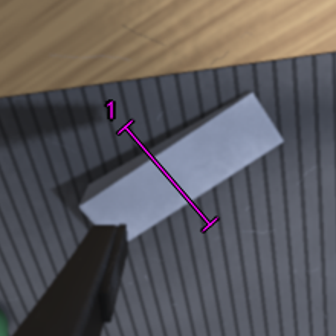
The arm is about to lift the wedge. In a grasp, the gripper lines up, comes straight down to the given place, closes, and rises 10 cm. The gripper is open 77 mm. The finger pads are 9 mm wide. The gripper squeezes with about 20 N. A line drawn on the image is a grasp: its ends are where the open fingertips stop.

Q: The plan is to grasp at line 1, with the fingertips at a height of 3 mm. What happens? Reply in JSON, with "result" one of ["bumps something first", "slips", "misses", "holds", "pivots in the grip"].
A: {"result": "holds"}
